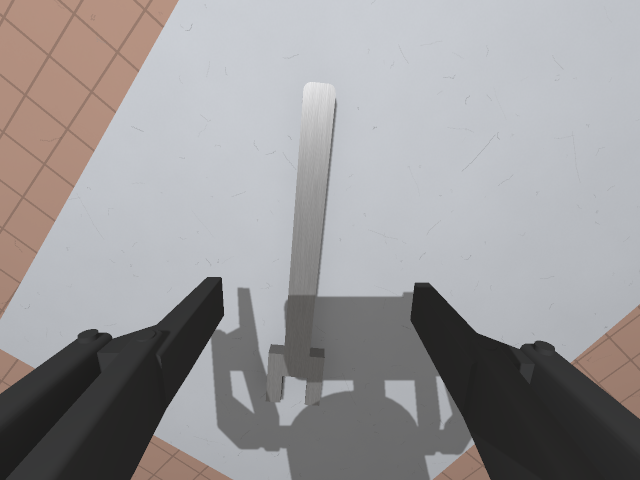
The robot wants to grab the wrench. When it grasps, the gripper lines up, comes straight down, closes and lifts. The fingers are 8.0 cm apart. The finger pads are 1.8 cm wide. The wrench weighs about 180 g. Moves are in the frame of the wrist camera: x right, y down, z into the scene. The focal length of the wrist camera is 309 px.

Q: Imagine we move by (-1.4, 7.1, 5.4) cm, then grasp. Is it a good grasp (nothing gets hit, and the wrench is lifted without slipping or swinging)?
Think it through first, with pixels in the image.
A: Open fingertips: (228, 398) and (361, 402)
Their height above the table: 0.3 cm
Way in: clear.
The fingers overlap it by 0.5 cm from their tips.
Width at the pads: 3.0 cm
Once gripped, the pads press on it head-on.
Weight: about 180 g
Center of mass: (303, 278), 7.5 cm horizontally from the middle of where it's gripped
The pads can hold that.
Answer: Yes.

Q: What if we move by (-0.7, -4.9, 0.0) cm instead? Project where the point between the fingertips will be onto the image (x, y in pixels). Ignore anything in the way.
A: (302, 182)
